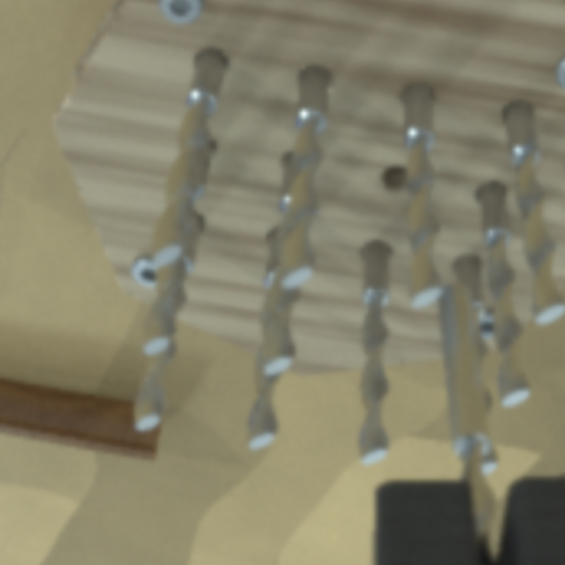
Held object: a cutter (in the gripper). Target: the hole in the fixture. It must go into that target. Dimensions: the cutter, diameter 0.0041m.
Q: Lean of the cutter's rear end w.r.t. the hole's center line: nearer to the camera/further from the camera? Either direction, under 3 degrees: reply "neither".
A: neither
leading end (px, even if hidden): (454, 293)
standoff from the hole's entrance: 34.5 mm
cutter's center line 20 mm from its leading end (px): (468, 418)
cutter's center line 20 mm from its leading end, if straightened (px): (462, 420)
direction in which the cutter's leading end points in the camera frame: [0.00, -0.51, 0.86]
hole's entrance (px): (396, 179)
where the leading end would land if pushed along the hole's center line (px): (442, 128)
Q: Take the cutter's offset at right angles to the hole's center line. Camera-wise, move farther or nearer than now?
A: Farther
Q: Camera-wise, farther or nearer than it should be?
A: Nearer
